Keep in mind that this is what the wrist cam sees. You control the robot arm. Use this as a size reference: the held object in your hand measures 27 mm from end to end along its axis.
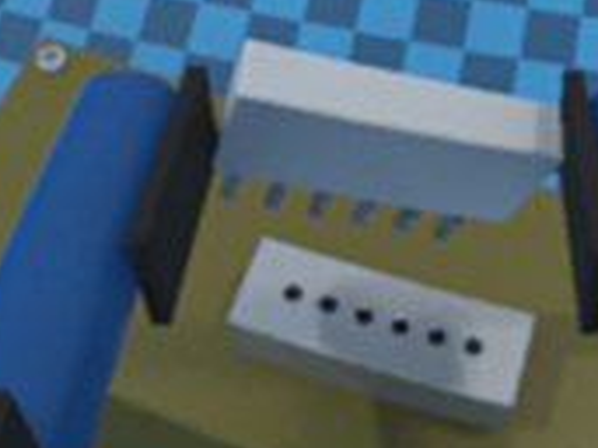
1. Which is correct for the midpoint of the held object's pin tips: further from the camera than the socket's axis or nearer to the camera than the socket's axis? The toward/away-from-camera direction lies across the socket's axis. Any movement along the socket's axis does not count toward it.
further

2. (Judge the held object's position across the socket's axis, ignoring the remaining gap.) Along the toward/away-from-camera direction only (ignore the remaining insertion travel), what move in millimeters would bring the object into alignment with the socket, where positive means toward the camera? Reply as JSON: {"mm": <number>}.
{"mm": 3.2}

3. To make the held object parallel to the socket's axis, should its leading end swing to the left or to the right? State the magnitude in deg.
15° right

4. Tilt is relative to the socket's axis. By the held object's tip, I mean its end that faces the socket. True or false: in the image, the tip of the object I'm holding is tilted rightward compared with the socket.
False

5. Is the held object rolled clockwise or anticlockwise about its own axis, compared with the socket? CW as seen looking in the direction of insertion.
anticlockwise

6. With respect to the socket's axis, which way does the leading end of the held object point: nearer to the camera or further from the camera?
further

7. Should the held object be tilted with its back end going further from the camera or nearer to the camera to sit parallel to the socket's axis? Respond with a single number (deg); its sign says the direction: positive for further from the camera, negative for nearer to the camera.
4

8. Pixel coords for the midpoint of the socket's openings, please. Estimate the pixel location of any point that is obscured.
(382, 320)

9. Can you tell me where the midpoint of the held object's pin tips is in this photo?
(336, 214)

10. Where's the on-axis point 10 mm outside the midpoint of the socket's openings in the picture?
(384, 290)

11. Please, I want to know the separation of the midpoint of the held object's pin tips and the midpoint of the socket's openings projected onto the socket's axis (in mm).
24.1

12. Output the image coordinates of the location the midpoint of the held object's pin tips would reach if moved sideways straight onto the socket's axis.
(388, 240)

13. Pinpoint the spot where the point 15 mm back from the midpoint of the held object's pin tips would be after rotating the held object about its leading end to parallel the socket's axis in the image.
(335, 145)

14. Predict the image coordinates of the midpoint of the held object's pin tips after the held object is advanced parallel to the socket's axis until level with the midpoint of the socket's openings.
(338, 297)
